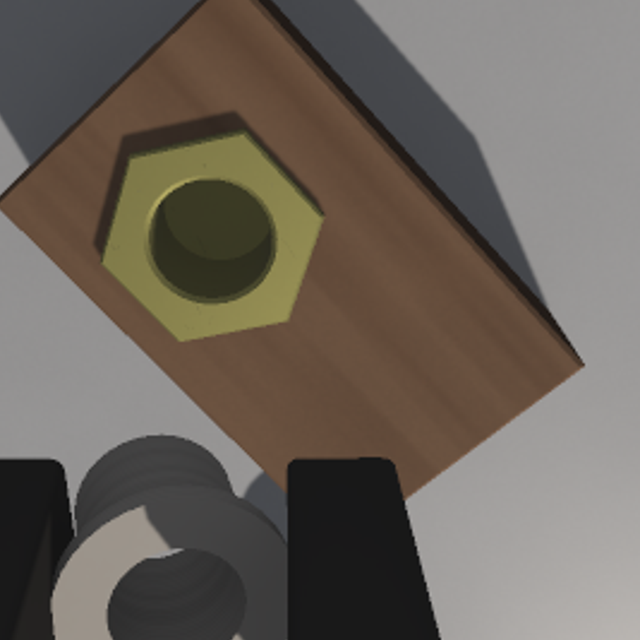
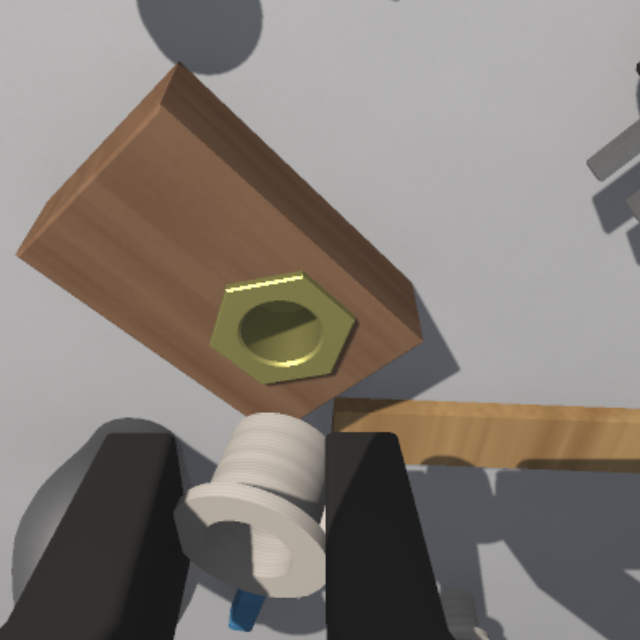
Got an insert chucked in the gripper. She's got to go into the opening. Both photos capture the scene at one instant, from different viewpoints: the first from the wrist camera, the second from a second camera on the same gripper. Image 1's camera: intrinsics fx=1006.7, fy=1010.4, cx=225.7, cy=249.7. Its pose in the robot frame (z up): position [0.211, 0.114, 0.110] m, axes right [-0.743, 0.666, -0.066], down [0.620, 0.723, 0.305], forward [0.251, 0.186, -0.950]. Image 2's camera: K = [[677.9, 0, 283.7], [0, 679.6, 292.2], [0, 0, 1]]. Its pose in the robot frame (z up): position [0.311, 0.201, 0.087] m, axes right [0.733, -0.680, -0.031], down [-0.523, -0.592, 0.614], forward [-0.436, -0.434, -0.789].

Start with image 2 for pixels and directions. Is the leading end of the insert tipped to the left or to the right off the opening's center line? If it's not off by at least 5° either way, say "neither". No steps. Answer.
Right
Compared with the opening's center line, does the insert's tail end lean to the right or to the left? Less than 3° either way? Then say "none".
Left
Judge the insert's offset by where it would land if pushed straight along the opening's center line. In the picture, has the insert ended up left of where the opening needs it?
No
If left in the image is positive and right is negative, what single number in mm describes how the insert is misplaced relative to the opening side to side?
-1.4 mm
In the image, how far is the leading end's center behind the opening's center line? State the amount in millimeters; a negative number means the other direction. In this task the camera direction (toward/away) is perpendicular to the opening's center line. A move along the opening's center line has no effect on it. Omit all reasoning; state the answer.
-14.4
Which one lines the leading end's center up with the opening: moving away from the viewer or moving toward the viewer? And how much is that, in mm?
Away, 14.4 mm
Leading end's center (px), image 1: (154, 506)
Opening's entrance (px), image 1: (210, 241)
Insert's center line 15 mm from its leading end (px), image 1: (175, 602)
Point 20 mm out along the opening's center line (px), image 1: (195, 293)
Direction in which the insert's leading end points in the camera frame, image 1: [-0.19, -0.30, 0.94]
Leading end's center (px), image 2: (283, 450)
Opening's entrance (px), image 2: (280, 334)
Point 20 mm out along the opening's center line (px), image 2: (276, 408)
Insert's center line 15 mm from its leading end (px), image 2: (250, 542)
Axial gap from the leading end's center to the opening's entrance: 41.2 mm
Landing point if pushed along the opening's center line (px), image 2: (290, 278)
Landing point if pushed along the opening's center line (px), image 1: (194, 341)
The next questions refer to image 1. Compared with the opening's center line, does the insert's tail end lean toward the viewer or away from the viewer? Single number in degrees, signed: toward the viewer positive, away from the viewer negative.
4
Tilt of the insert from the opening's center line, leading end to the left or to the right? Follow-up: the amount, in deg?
Left, 14°
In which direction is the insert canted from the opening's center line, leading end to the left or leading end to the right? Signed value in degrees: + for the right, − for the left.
-14
